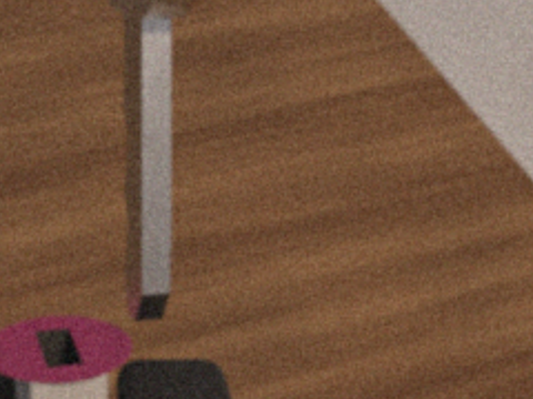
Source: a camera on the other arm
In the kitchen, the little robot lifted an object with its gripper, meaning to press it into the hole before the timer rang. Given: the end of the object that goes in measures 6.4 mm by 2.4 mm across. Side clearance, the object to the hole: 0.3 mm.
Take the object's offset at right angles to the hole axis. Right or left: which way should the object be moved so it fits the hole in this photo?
left
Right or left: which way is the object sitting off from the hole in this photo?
right
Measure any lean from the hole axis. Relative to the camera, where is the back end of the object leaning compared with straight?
Away from the camera
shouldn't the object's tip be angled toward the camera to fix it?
no
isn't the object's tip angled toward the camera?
yes
